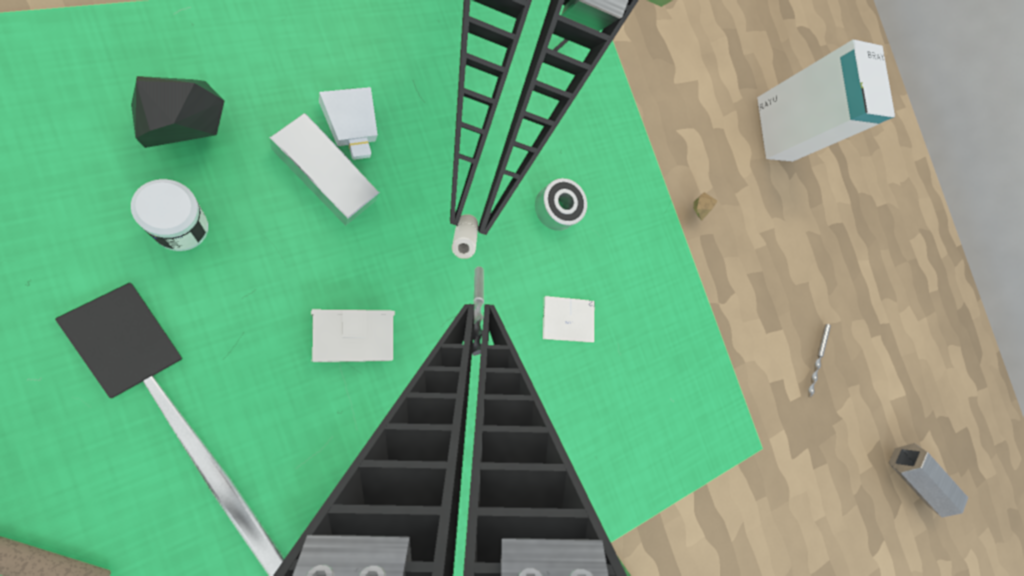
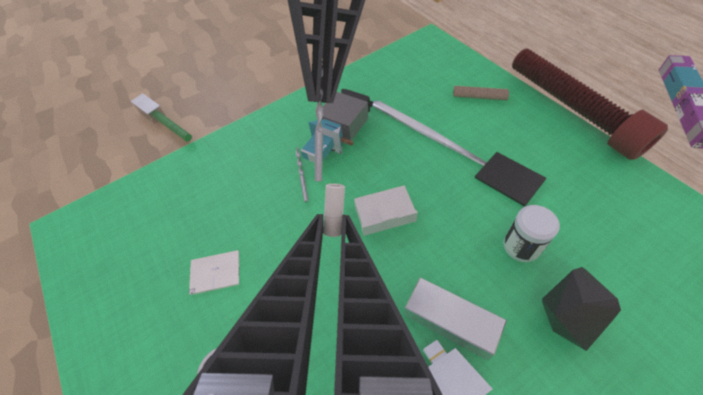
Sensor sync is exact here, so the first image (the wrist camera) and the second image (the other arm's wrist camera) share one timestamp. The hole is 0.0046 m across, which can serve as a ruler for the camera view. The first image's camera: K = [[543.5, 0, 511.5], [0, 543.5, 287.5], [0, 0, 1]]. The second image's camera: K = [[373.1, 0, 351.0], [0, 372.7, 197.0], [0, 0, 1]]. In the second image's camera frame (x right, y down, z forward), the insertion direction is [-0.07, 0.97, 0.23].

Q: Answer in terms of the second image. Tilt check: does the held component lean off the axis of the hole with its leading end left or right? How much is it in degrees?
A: 2.0 degrees right
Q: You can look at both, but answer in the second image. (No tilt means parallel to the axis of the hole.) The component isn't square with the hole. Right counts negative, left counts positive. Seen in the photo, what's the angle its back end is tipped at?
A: 2.0°
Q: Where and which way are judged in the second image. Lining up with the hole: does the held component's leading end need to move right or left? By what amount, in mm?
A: 8 mm right
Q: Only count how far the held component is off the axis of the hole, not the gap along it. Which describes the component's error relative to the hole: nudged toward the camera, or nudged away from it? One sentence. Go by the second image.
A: It's nudged away from the camera.
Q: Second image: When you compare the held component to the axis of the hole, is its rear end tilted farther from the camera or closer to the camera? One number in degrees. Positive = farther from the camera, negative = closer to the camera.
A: -0.5
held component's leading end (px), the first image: (479, 270)
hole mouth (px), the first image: (463, 248)
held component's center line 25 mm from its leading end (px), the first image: (478, 303)
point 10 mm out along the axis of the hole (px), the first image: (461, 260)
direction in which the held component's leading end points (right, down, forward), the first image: [-0.04, -0.50, 0.87]
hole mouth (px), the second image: (335, 185)
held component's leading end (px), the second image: (318, 181)
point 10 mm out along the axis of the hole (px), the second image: (336, 164)
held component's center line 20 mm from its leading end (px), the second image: (319, 139)
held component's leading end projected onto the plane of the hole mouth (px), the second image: (318, 181)
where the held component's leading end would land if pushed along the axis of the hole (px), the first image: (479, 270)
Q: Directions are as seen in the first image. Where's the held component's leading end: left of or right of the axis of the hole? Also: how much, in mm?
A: 7 mm right
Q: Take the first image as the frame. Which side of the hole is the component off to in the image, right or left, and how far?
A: Right, 7 mm
